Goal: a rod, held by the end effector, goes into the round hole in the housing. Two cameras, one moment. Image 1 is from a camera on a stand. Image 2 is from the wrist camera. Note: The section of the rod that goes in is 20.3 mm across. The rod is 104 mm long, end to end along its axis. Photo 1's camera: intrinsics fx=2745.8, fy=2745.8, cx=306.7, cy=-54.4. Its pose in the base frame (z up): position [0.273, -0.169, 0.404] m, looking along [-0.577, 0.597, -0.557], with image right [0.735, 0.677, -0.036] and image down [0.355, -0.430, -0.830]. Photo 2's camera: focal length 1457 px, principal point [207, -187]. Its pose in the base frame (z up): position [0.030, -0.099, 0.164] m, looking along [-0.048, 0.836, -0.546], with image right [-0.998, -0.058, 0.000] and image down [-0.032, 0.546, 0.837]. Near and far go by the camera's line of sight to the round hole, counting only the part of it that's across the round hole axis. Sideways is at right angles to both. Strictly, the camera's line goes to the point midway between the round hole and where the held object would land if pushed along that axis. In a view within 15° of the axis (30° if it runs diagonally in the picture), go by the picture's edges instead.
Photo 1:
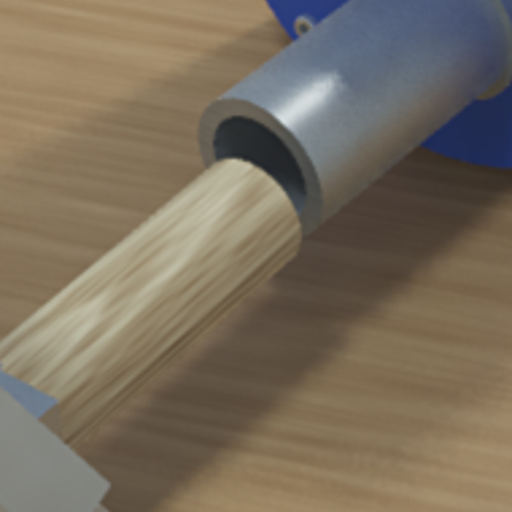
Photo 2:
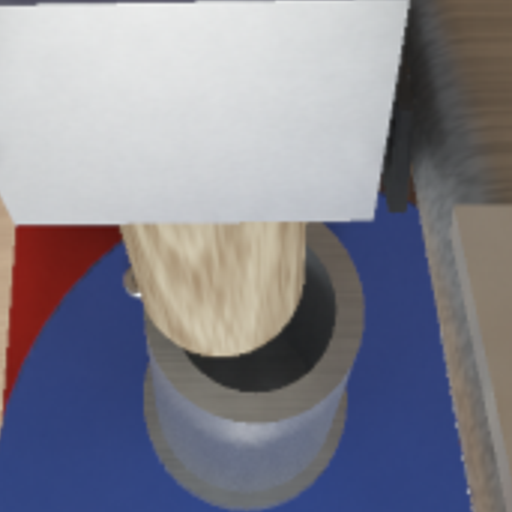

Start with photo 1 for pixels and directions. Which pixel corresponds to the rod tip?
[252, 211]

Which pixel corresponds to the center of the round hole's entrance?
[259, 169]

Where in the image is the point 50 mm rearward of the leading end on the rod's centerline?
[54, 381]

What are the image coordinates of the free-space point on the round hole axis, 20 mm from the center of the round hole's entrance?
[180, 230]

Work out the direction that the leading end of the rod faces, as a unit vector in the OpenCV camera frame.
[0.60, -0.46, 0.65]

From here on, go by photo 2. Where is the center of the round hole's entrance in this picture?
[254, 306]

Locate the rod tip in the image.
[220, 269]

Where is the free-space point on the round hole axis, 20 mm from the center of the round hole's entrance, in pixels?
[258, 259]

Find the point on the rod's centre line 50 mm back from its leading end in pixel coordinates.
[201, 116]

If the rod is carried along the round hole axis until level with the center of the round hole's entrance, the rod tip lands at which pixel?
[220, 285]

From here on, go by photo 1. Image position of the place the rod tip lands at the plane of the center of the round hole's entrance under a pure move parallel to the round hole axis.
[279, 190]

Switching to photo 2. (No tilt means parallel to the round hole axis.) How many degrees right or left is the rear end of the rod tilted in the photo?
2° left.

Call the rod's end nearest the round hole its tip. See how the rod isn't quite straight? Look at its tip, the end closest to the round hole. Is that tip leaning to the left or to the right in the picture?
Right

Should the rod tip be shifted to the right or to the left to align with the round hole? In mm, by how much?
right, 4.2 mm

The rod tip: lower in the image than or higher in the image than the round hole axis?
higher

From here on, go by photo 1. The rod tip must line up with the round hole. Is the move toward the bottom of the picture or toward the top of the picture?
up

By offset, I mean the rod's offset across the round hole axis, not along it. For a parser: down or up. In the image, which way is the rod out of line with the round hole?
down
